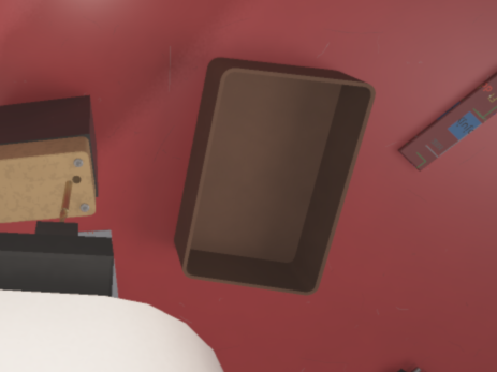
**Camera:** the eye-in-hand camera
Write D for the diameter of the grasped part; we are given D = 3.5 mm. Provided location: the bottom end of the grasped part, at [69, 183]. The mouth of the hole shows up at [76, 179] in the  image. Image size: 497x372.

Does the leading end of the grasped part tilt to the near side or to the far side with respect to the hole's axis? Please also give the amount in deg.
near side, 1°
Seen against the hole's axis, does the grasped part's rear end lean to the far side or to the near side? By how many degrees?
far side, 1°
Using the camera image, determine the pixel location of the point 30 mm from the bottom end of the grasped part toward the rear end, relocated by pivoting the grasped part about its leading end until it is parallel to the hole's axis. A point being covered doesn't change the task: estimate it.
[65, 214]
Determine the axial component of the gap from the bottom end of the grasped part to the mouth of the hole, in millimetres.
8 mm
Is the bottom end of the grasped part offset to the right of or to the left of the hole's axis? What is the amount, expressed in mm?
left, 4 mm
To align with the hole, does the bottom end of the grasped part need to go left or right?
right
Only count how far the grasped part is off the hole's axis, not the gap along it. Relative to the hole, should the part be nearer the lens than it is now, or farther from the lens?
Farther
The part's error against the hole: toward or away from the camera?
Toward
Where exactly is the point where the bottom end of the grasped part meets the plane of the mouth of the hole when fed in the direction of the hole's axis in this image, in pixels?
[69, 175]
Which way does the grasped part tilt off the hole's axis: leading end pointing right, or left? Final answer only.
right
